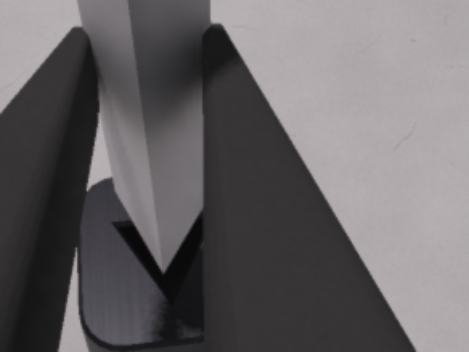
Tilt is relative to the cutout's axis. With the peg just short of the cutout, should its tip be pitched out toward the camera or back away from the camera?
Out toward the camera
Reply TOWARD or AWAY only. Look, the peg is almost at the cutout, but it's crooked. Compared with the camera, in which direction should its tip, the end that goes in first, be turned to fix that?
TOWARD
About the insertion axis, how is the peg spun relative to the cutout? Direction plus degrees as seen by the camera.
CW 5.5°
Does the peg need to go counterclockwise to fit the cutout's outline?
Yes
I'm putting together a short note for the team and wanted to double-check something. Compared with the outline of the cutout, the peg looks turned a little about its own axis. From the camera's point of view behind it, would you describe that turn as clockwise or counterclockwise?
Clockwise
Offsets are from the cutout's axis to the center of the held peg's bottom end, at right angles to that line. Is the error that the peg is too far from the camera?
No
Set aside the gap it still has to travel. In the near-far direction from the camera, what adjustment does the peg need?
Move it farther from the camera.
